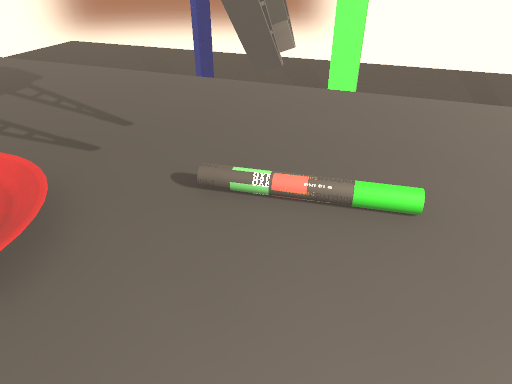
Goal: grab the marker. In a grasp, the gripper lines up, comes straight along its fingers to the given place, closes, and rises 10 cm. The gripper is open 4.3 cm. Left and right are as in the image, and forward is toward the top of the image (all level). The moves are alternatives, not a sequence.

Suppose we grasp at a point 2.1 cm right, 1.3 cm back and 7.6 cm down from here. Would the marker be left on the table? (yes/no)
no

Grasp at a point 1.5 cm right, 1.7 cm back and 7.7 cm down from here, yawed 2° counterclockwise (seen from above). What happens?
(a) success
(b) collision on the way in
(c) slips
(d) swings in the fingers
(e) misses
a

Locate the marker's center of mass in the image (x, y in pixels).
(305, 187)

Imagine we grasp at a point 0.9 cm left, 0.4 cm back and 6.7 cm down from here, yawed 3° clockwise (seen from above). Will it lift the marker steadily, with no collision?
No

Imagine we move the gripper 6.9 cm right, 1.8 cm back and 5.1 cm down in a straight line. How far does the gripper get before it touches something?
All the way

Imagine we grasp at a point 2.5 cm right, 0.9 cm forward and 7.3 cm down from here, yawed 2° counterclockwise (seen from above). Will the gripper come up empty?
Yes

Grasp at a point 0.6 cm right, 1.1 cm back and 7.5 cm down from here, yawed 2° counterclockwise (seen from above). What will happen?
It's held firmly, and lifts cleanly.

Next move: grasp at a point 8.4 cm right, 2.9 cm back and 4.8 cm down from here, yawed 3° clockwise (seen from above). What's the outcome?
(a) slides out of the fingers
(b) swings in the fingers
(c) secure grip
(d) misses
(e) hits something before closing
d

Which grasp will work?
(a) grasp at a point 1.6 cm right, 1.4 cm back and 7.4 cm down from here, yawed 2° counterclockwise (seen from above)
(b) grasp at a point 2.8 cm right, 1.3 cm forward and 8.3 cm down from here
(a)

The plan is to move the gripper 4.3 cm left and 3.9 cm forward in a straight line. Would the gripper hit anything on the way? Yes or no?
No

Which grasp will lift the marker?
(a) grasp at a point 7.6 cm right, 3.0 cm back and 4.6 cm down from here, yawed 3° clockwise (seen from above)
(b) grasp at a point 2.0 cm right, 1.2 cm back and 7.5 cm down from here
(b)

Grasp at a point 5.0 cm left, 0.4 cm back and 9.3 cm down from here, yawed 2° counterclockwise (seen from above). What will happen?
A finger hits the table on the way in.
